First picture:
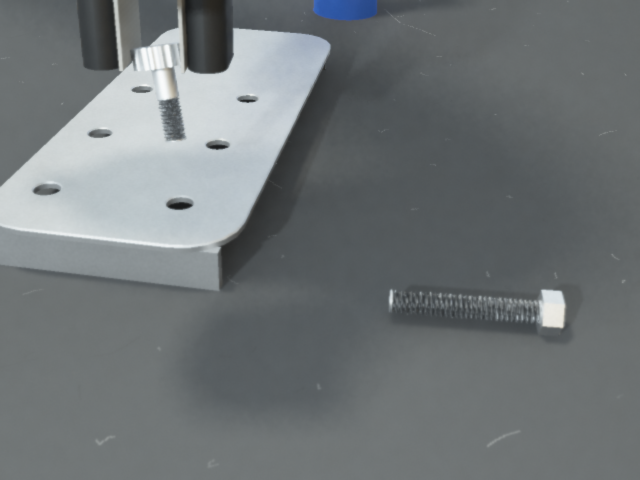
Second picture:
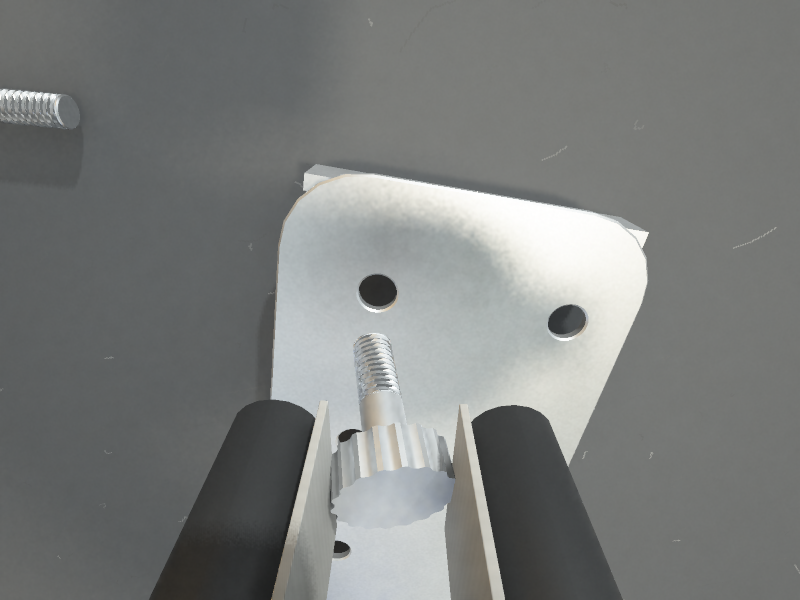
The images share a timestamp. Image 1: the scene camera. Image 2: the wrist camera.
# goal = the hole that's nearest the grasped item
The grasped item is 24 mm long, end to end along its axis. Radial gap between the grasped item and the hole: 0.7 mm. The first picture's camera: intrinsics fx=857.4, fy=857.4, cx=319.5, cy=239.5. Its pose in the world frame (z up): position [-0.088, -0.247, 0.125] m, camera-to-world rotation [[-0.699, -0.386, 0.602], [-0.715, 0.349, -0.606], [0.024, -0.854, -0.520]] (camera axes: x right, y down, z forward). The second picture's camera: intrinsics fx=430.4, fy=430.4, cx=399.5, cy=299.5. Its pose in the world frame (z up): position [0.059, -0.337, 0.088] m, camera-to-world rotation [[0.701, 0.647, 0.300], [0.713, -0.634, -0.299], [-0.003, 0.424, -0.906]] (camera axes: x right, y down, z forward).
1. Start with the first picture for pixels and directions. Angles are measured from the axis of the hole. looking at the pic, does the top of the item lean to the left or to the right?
left
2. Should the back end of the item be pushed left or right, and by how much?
Right, 7°
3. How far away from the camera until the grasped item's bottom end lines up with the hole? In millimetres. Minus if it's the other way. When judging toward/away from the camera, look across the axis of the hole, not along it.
-0.7
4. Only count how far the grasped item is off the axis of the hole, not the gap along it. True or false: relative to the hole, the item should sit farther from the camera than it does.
False
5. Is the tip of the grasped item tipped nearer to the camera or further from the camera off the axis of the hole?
Nearer
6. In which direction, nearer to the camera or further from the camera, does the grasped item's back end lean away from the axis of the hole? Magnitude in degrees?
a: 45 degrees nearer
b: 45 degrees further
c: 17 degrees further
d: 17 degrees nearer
c
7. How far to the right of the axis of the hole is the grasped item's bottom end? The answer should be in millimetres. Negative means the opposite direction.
0.1
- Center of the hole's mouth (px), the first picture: (179, 202)
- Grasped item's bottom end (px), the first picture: (176, 140)
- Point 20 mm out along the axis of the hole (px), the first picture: (175, 134)
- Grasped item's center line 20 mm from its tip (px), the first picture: (161, 62)
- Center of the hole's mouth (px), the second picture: (377, 293)
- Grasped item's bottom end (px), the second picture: (371, 345)
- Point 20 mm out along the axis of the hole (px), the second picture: (370, 348)
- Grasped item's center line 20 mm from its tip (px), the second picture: (390, 466)
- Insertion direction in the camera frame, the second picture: [0.00, -0.42, 0.91]
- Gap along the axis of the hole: 17.9 mm
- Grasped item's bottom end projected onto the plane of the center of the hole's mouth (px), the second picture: (377, 296)
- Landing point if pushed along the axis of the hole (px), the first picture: (180, 201)
